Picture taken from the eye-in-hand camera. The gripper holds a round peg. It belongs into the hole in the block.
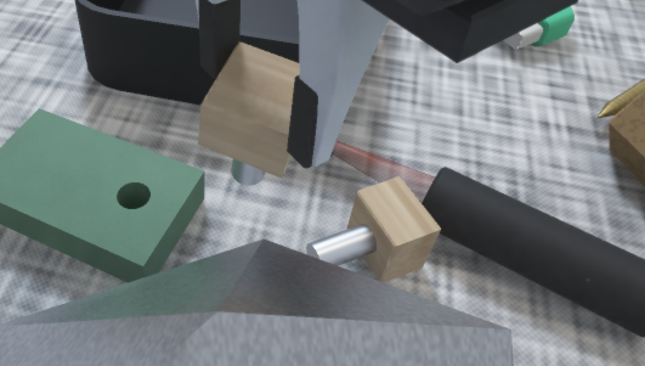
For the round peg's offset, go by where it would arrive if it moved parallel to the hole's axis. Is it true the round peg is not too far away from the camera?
Yes
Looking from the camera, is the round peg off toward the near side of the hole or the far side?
Near side
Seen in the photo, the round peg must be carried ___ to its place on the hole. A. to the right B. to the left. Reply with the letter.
B
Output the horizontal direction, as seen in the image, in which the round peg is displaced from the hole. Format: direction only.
right
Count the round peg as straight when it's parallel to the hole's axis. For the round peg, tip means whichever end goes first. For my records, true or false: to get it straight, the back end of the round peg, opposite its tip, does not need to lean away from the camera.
False
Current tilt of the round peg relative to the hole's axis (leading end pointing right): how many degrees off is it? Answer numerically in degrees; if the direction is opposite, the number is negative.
-3
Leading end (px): [247, 170]
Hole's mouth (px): [133, 195]
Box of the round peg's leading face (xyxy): [230, 156, 264, 185]
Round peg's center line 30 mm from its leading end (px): [263, 93]
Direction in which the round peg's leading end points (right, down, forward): [-0.07, 0.60, 0.80]
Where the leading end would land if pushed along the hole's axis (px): [243, 230]
